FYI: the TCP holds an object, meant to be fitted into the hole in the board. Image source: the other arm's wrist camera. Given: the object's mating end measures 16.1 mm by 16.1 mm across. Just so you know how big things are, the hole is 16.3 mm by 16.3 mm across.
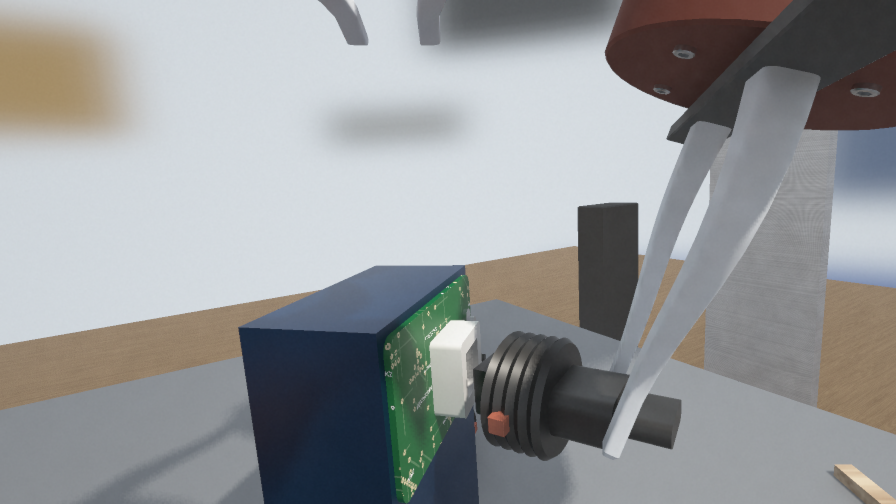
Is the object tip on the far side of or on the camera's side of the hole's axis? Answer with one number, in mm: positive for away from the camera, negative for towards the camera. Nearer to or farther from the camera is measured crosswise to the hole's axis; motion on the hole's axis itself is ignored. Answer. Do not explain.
-2.0
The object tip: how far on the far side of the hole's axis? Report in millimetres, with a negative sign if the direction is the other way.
-2.0
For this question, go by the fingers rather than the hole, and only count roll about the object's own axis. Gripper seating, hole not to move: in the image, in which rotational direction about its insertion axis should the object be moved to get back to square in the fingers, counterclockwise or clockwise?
Clockwise
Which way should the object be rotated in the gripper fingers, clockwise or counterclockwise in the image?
Clockwise
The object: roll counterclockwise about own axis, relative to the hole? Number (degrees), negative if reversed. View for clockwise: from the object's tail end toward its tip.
1
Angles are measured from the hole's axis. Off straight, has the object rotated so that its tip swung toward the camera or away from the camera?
Away from the camera
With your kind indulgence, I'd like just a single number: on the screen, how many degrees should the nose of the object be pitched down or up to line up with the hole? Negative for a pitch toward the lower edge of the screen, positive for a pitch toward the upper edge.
-7°
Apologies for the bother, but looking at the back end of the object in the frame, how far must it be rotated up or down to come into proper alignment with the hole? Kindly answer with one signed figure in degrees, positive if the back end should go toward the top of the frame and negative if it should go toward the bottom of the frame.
+7°
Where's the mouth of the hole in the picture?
(472, 367)
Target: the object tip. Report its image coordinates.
(485, 381)
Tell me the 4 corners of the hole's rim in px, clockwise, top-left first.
(477, 337), (479, 378), (468, 399), (465, 354)
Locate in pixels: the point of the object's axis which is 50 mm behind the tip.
(638, 414)
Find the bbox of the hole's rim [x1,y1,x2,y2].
[465, 337, 479, 399]
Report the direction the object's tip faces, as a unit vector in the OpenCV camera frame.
[-0.83, -0.04, 0.56]
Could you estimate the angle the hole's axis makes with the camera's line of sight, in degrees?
76°
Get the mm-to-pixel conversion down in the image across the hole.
2.9
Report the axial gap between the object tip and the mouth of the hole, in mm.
5.2 mm
